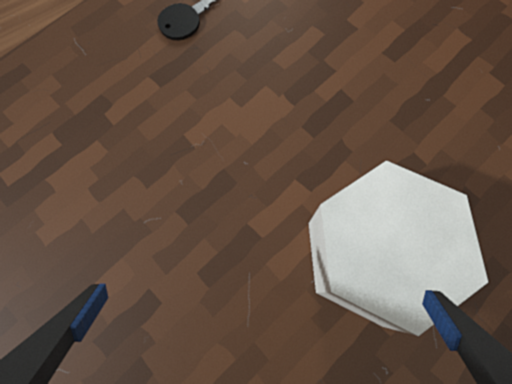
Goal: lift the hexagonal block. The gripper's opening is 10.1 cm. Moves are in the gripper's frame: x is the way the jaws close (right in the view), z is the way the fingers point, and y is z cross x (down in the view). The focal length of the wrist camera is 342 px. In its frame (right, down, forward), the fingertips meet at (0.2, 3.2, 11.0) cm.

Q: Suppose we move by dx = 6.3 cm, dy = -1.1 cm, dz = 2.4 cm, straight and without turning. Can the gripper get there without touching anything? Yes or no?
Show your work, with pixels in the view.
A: Path of the gripper's tip: (263, 293) to (435, 229)
Height above the table: 7.6 cm to 6.5 cm
Nothing is in the way.
Answer: Yes
